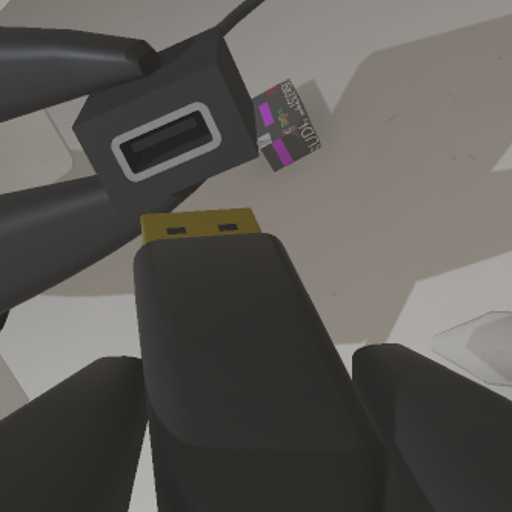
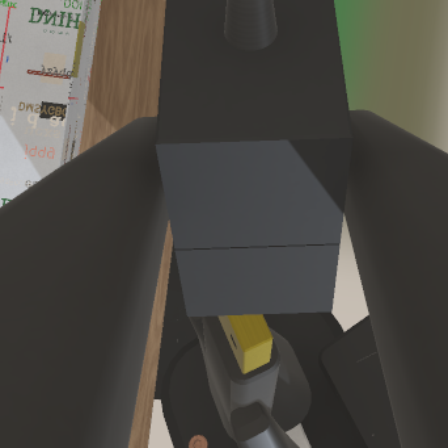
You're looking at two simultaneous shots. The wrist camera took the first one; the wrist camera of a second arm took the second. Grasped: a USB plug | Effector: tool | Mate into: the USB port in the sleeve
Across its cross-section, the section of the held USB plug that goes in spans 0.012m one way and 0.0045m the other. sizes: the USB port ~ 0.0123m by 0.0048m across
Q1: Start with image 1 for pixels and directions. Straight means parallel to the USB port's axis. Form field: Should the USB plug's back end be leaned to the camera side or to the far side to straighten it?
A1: The back end should be leaned 2.3° to the far side.

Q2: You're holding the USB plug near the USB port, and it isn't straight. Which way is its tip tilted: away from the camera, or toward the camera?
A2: away

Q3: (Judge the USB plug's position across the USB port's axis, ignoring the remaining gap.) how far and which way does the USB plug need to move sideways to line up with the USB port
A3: 5.1 mm left

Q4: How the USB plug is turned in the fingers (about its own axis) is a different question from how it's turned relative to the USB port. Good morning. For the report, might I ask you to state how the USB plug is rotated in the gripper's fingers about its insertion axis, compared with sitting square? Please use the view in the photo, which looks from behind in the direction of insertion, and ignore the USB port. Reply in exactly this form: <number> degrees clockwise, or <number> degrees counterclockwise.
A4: 1.9 degrees clockwise

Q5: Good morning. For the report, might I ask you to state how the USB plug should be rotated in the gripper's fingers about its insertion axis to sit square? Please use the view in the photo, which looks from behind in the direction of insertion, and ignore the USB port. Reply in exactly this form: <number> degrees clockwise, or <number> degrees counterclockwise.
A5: 1.9 degrees counterclockwise

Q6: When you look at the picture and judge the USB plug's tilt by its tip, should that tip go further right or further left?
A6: The tip should go further right.

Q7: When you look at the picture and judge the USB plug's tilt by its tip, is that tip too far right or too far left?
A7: The tip is too far left.

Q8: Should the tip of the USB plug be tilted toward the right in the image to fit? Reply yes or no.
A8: yes

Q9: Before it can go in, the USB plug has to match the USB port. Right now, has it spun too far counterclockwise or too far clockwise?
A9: clockwise

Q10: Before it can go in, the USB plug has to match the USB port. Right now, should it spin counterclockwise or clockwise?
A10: counterclockwise

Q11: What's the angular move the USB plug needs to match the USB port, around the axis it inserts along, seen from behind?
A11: 23.2 degrees counterclockwise
